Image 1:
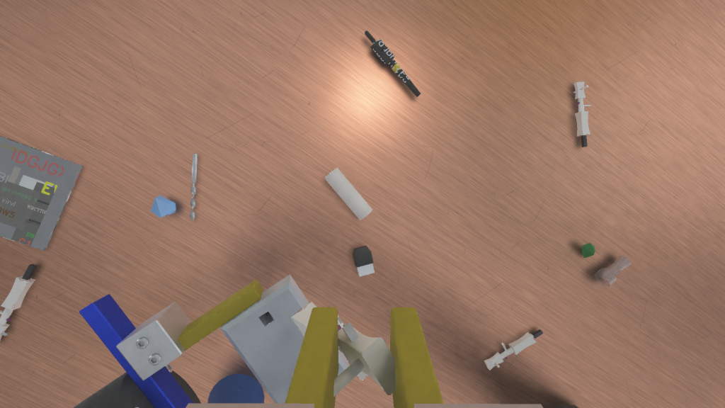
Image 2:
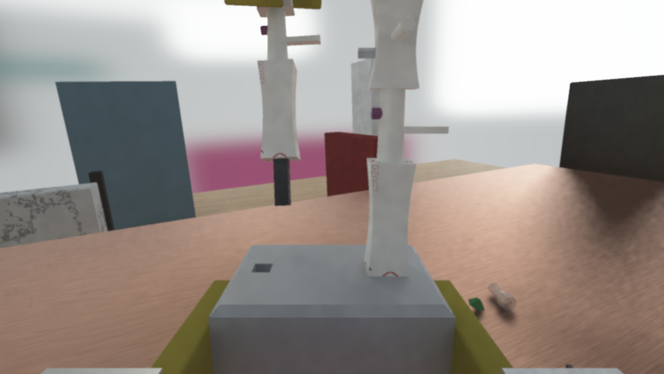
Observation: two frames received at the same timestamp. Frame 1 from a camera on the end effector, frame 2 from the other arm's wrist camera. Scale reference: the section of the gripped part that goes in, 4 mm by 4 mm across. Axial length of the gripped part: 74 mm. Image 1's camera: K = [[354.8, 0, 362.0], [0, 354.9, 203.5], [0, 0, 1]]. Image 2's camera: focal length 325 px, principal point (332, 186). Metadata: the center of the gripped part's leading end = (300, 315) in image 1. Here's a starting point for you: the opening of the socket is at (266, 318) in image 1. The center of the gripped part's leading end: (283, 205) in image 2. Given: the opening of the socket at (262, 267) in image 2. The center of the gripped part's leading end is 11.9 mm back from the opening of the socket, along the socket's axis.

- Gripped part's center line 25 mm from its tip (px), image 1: (317, 326)
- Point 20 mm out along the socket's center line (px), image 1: (262, 338)
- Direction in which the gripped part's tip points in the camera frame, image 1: [-0.39, 0.15, 0.91]
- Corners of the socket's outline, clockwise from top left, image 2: (255, 263), (272, 263), (269, 272), (250, 272)
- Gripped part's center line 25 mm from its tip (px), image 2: (279, 117)
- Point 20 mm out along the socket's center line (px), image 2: (257, 189)
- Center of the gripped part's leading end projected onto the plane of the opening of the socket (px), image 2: (284, 244)
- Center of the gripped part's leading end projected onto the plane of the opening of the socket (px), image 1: (299, 306)

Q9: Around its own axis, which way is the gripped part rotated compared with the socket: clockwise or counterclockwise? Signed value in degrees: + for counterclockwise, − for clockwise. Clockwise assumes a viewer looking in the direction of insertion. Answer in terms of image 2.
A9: -1

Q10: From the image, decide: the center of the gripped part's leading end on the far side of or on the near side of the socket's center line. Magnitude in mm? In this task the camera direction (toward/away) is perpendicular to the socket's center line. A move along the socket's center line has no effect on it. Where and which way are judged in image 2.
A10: Far side, 13 mm

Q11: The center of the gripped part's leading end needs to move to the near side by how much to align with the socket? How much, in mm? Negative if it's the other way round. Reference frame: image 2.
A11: +13

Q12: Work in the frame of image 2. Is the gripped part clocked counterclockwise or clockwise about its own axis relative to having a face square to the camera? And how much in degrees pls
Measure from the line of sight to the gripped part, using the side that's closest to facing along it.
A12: Hard to tell from this view: probably between 23° clockwise and 9° counterclockwise. I'd look again from closer, or from another side.

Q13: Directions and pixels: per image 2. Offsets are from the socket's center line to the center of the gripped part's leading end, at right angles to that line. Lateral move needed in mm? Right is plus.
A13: -6 mm

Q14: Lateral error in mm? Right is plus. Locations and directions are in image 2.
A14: 6 mm

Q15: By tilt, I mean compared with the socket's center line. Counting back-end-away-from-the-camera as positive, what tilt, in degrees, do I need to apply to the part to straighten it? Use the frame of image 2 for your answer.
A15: -16 degrees

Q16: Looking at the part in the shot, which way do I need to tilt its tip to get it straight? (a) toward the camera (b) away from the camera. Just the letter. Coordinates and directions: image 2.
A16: b

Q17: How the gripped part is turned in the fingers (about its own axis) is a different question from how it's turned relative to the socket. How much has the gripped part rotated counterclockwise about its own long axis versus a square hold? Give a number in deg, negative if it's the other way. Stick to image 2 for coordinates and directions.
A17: +35
